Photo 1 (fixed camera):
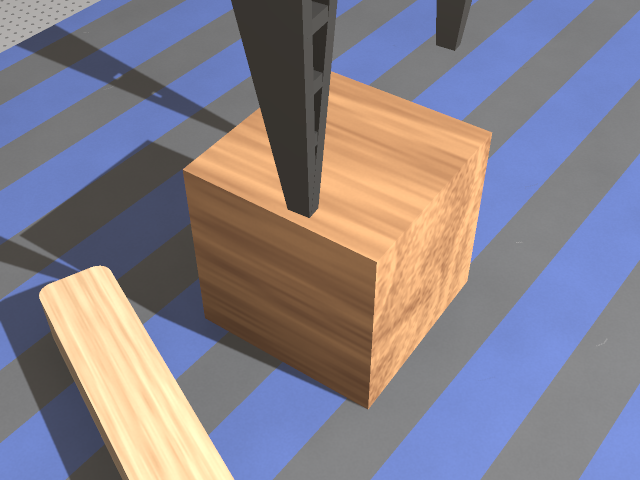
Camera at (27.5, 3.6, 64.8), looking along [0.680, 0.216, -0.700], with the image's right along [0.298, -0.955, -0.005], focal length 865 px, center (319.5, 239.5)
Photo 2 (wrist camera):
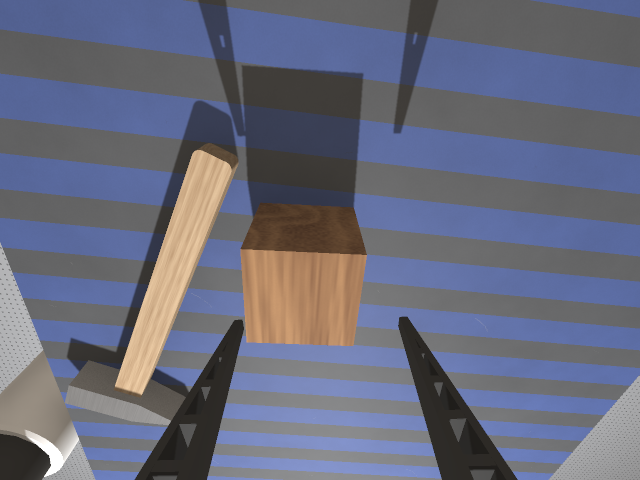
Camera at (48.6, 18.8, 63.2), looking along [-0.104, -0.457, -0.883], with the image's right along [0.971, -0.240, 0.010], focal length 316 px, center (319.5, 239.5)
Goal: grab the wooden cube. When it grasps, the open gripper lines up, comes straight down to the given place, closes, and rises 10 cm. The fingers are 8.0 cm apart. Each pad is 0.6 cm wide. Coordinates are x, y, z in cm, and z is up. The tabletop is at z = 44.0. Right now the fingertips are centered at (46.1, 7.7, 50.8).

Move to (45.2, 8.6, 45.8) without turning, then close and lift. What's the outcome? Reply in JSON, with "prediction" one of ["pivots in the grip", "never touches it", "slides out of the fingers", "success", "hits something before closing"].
{"prediction": "success"}

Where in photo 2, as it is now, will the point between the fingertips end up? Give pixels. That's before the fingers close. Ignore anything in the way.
(303, 260)

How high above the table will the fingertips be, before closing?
1.8 cm
